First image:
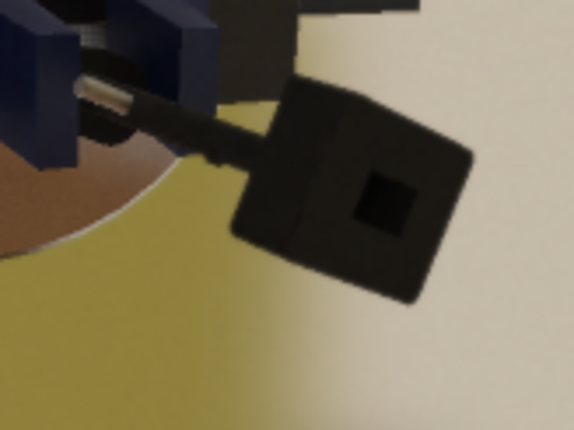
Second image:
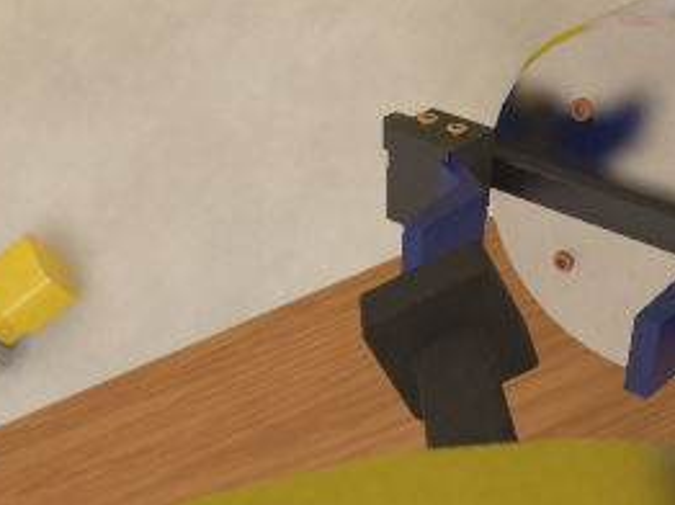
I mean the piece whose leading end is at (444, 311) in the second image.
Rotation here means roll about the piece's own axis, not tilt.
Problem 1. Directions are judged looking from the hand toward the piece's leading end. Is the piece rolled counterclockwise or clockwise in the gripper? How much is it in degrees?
26 degrees counterclockwise
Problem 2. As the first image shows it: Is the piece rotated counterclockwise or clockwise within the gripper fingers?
clockwise
